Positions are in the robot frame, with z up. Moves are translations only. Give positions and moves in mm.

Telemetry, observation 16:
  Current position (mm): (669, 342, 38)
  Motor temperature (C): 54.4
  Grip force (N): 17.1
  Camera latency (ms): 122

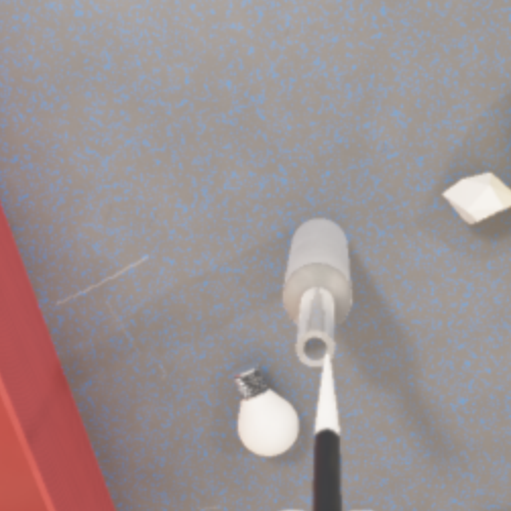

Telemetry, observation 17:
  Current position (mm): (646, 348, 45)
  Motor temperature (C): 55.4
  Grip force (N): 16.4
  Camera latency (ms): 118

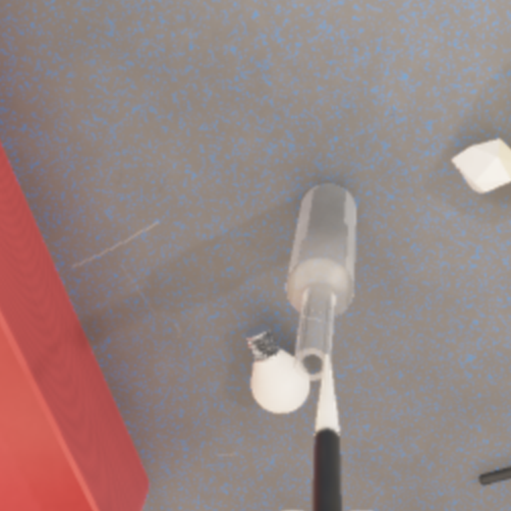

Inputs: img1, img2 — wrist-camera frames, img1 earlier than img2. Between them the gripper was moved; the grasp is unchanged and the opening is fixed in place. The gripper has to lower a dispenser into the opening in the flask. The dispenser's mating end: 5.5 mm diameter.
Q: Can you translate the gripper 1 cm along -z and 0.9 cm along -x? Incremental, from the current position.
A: (-9, 0, -10)

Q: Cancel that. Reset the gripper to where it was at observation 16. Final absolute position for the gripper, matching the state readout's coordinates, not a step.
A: (669, 342, 38)

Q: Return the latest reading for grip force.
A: 16.4 N
